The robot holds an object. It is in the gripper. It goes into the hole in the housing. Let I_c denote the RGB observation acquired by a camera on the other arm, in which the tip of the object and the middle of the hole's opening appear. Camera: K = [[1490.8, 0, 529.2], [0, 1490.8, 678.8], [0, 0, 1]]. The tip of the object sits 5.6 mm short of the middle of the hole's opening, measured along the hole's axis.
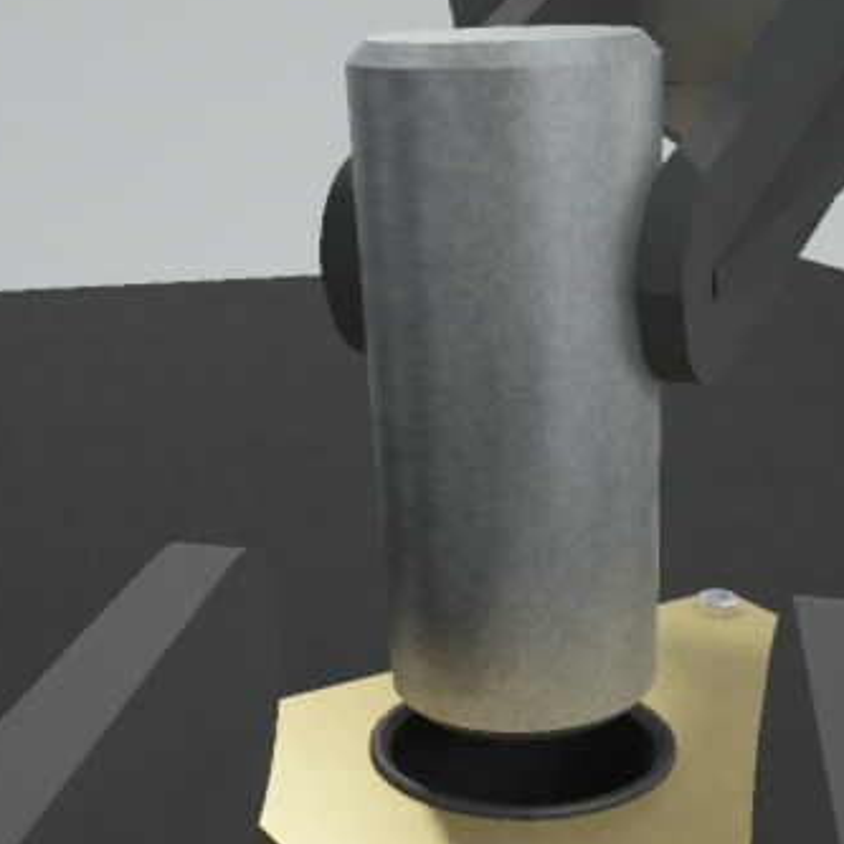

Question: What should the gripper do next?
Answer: Tilt the object's top 2.3° right, pivoting on its tip. Shift the object 1.8 mm closer to the camera. Then slide it straight in.
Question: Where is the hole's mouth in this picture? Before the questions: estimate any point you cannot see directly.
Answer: (522, 736)
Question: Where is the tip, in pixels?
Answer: (525, 685)
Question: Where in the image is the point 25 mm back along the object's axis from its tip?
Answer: (518, 477)
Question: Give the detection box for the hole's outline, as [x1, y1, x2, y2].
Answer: [390, 681, 655, 800]
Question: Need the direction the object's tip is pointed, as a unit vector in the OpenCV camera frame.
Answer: [0.03, 0.90, 0.44]
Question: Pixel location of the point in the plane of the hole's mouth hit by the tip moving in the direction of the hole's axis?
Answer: (524, 729)
